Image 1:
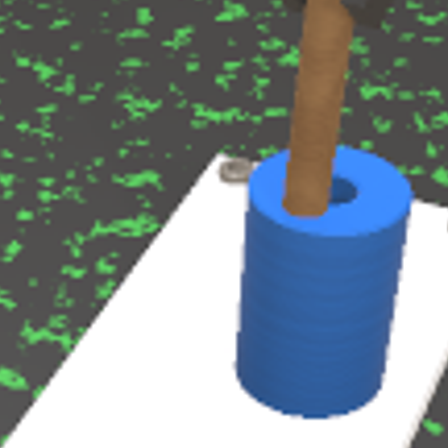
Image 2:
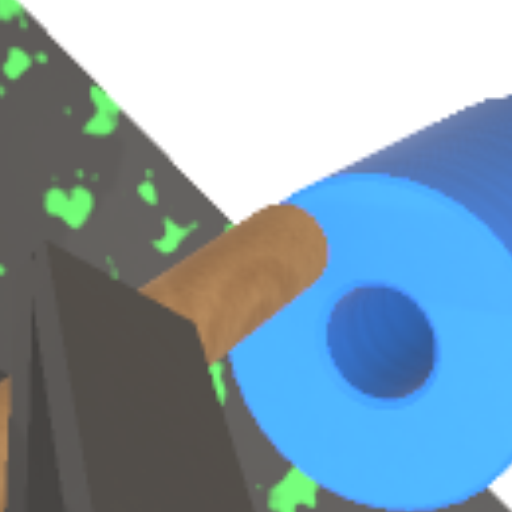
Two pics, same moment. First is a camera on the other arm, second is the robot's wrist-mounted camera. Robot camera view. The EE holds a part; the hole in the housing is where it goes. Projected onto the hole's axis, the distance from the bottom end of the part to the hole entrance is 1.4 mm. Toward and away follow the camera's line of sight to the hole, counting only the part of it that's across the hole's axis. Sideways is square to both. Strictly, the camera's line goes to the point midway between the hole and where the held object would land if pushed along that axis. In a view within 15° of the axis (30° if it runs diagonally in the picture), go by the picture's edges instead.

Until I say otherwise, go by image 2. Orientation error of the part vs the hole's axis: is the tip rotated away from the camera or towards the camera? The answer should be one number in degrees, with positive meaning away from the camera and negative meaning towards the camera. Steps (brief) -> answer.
If it were straight, the part would be seen about 28° from end-on
It's seen about 28° from end-on
Its back end leans 28 - 28 = 0°
So: 0
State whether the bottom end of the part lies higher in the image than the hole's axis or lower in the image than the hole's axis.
Higher
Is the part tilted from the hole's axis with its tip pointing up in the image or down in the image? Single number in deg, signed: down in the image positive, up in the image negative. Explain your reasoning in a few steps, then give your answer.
Tip at (285, 246)
10 mm back along its center line: (218, 296)
If it were straight, that would be at (211, 287)
The difference has a component of 11.2 px down in the image
At about 18.13 px/mm, that's 11.2 / 18.13 = 0.6 mm
Its back end leans asin(0.6 / 10) = 3° that way, so its tip points up in the image
So: -3
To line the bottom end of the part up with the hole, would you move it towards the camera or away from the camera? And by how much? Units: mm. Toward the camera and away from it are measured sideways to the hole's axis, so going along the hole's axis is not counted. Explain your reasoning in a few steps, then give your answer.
Image 2: tip at (285, 246), hole at (377, 344)
Image 1: tip at (304, 206), hole at (330, 186)
Let g be the gap along the axis, d the offset away from image 2's camera, and s the offset downward in image 2
s ≈ -7.7 mm
In image 2 it looks 1.1 mm out along the axis: 0.46 g + 0.88 d + 0.06 s = 1.1
In image 1 it looks -2.6 mm out along the axis: 0.85 g - 0.25 d + 0.46 s = -2.6
Solving: g = 1.4 mm, d = 1.0 mm
So: Towards, 1.0 mm
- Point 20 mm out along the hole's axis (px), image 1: (347, 33)
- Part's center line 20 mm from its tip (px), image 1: (325, 45)
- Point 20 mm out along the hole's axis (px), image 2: (229, 447)
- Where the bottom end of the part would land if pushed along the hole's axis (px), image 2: (295, 241)
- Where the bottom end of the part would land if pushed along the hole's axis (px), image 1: (303, 216)
